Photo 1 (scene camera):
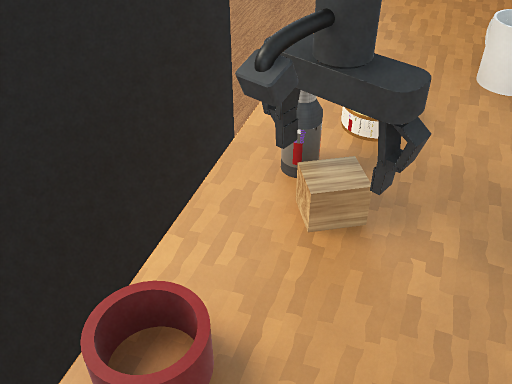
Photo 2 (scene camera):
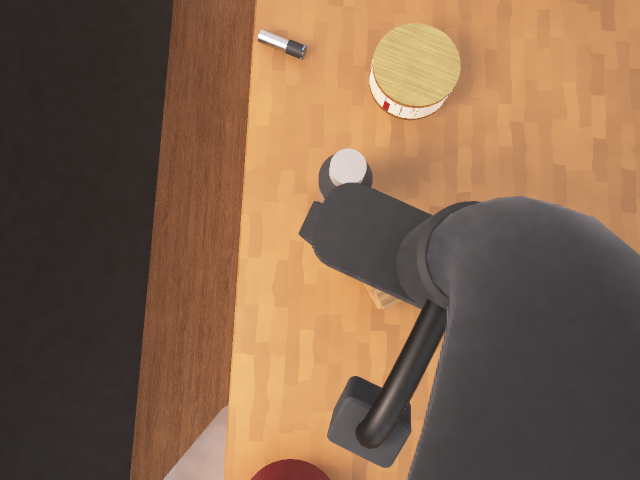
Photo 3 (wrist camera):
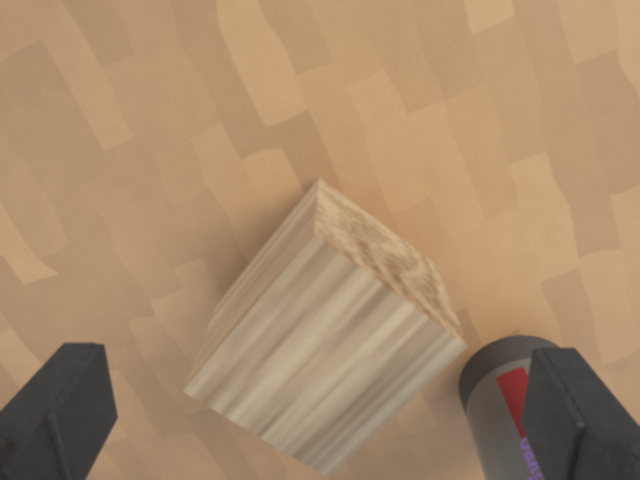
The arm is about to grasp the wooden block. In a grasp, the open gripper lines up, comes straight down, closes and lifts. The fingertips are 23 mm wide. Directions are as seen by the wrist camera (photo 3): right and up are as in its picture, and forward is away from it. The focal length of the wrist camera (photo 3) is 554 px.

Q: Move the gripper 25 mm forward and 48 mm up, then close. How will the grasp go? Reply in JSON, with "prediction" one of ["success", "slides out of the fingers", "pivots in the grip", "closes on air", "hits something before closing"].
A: {"prediction": "slides out of the fingers"}

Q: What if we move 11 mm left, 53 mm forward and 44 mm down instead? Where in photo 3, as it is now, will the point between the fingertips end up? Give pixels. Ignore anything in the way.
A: (286, 471)

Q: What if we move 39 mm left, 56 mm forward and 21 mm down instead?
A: (205, 401)

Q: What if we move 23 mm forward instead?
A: (316, 363)

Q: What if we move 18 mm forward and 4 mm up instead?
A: (317, 352)

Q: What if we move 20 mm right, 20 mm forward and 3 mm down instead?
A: (387, 376)

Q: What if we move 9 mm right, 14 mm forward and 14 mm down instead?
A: (350, 422)
